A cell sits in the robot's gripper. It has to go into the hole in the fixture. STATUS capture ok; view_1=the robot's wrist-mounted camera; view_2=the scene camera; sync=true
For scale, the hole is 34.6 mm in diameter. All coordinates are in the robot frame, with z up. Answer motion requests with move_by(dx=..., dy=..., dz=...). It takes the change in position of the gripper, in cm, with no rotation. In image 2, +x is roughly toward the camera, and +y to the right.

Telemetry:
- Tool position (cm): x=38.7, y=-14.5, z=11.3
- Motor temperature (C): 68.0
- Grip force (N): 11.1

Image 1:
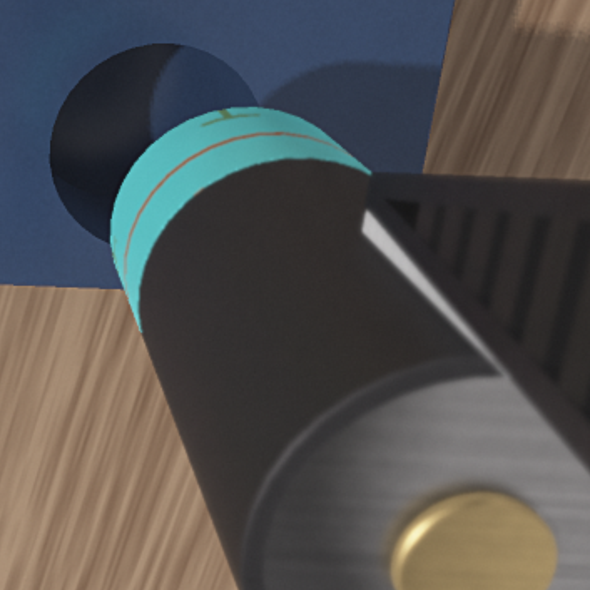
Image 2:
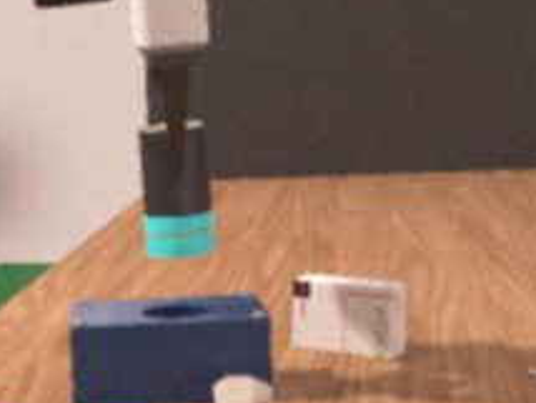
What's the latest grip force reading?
11.1 N
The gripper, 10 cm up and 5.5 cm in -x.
move_by(dx=-5.5, dy=0.0, dz=10.0)
